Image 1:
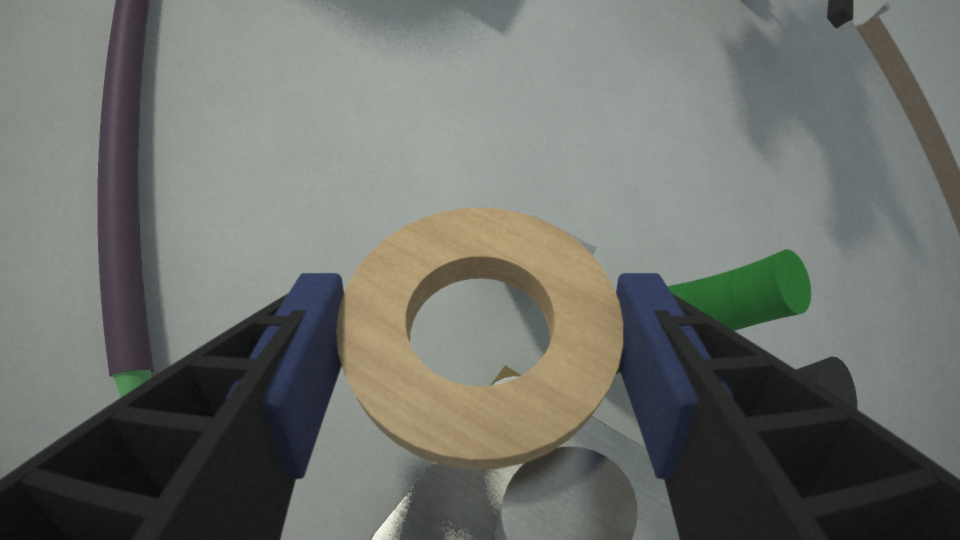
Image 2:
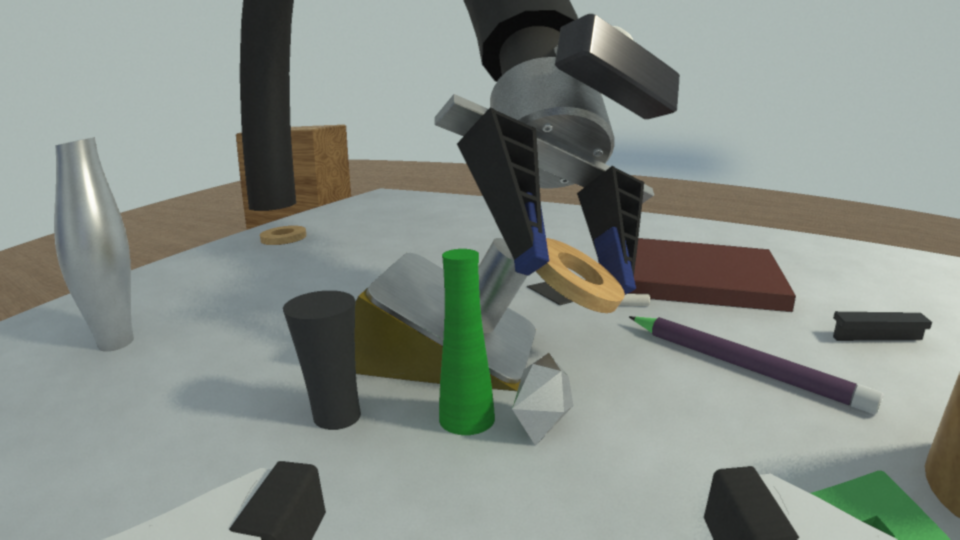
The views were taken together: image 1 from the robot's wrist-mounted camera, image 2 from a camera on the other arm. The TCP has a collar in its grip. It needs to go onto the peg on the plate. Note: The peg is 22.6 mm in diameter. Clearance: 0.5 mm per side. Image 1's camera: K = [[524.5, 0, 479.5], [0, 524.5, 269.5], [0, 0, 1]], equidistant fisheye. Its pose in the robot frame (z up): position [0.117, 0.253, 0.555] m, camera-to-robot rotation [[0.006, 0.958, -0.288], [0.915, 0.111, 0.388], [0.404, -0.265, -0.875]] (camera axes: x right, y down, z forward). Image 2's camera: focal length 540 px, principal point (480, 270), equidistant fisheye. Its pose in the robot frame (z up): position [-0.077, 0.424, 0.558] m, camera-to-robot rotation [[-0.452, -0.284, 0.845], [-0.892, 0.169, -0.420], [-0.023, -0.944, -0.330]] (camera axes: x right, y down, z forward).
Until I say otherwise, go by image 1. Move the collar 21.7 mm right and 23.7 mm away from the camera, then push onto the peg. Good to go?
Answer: Not yet. That move goes the wrong way. Shift the collar 21.7 mm right and 23.7 mm towards the camera. Then push it straight on.
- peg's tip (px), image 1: (570, 511)
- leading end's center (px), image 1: (480, 336)
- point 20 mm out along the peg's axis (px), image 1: (596, 487)
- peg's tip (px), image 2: (514, 251)
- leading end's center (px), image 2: (572, 280)
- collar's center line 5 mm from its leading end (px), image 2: (578, 271)
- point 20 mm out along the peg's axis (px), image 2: (535, 216)
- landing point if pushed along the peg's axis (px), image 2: (563, 294)
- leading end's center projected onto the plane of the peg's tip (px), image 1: (480, 356)
